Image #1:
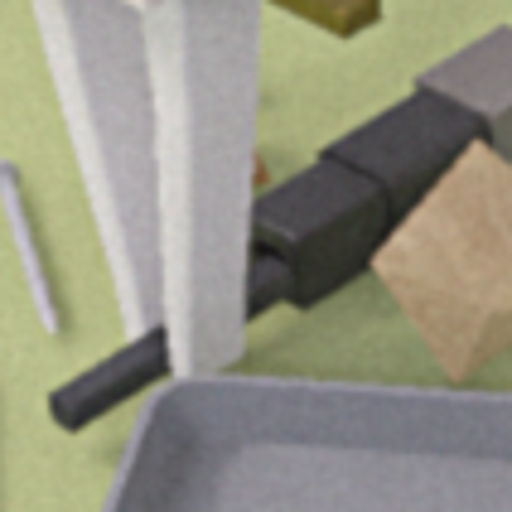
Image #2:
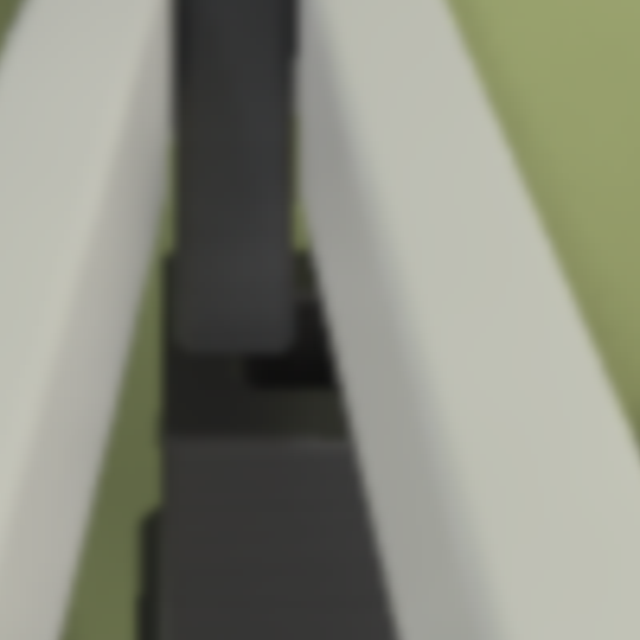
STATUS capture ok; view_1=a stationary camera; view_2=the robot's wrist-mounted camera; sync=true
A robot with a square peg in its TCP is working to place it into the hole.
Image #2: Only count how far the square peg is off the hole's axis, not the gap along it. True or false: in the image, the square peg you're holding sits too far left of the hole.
True
